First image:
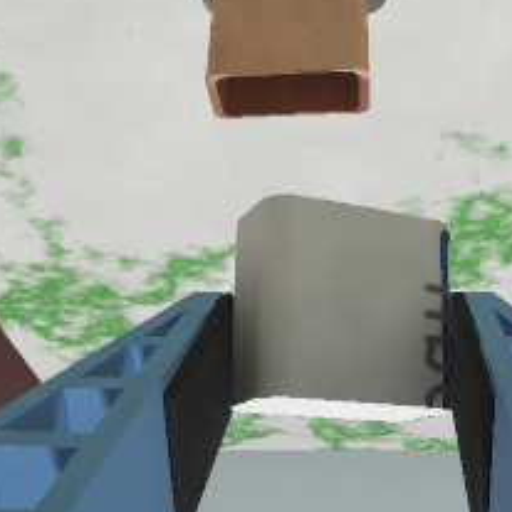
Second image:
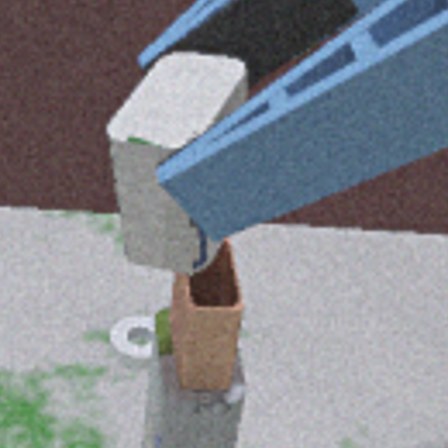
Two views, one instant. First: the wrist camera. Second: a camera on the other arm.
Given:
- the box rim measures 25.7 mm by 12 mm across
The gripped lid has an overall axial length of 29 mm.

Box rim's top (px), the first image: [289, 94]
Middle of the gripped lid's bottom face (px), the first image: [344, 224]
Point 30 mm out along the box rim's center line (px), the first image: [285, 262]
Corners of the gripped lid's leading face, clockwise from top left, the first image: [229, 226], [270, 189], [460, 223], [404, 253]
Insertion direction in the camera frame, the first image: [-0.03, -0.93, 0.36]
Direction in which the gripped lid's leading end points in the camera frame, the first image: [0.00, -0.98, 0.21]
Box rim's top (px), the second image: [210, 271]
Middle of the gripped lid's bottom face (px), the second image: [189, 222]
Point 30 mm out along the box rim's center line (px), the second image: [225, 158]
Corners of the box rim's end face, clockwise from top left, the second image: [177, 235], [229, 235], [245, 310], [189, 311]
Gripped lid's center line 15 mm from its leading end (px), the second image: [183, 160]
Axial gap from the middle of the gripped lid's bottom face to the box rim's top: 20.1 mm
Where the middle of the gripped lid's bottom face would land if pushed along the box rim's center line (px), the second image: [180, 296]
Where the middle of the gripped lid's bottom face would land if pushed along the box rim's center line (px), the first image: [342, 118]
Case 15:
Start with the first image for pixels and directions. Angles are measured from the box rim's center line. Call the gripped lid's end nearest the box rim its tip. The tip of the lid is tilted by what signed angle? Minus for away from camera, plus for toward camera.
+9.5°
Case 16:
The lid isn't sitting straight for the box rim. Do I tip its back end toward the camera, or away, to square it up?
Toward
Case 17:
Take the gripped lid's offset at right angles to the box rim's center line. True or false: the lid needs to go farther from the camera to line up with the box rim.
False
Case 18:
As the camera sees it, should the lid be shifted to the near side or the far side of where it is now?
the near side
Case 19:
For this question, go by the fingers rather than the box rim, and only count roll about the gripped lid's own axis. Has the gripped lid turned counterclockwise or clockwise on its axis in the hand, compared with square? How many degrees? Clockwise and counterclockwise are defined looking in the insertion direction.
28.1° clockwise
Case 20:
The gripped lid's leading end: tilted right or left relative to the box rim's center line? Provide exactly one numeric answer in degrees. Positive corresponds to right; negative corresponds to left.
1.1
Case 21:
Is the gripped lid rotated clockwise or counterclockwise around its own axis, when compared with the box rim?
Clockwise
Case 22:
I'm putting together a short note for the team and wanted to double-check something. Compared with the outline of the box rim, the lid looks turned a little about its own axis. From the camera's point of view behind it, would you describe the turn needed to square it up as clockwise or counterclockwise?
Counterclockwise
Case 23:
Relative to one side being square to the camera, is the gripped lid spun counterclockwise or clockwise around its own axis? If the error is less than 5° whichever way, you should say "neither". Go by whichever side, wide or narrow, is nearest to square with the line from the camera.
Clockwise
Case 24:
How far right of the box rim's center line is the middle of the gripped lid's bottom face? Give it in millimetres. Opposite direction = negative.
8.8
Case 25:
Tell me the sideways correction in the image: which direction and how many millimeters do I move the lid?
Left, 8.8 mm
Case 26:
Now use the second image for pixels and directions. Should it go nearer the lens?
No
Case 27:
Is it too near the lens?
Yes
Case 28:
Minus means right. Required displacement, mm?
-5.7 mm
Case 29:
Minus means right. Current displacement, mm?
5.7 mm
